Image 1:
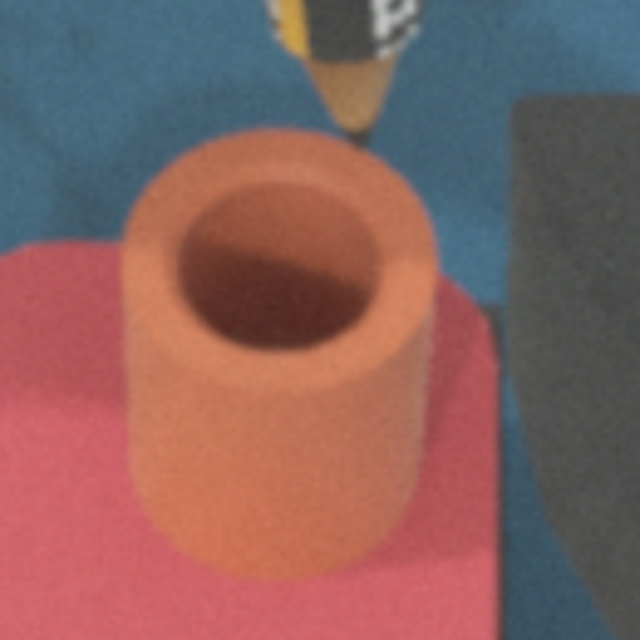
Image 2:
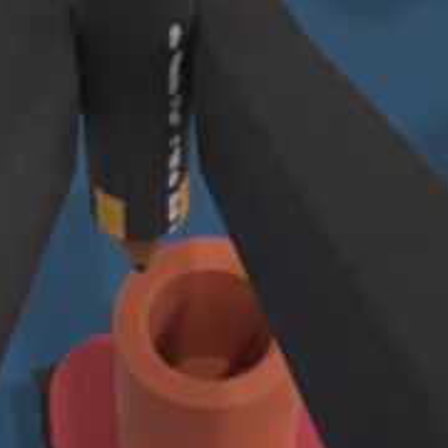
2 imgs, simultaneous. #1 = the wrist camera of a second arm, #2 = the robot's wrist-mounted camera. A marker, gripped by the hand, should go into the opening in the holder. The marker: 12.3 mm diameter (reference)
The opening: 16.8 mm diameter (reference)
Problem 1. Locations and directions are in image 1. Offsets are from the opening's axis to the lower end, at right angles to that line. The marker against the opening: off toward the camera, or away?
away

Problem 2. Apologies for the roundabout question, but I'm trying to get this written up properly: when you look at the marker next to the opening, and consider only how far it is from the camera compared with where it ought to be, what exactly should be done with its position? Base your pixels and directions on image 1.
Move it closer to the camera

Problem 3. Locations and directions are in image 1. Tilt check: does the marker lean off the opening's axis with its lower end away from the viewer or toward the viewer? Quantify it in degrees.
Toward, 1 deg

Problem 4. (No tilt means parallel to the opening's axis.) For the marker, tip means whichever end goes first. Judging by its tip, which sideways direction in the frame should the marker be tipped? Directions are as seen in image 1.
Left

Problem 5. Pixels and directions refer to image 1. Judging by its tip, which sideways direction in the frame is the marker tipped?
Right
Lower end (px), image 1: (359, 145)
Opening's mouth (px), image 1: (279, 257)
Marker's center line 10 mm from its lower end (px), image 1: (352, 69)
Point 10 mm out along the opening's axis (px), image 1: (281, 186)
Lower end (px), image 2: (140, 269)
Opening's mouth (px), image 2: (210, 318)
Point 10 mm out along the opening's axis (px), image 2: (212, 276)
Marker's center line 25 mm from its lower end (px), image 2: (138, 168)
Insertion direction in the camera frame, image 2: [0.01, 0.70, 0.72]
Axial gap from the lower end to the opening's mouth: 5 mm
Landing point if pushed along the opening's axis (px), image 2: (141, 289)
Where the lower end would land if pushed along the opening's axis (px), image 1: (358, 179)
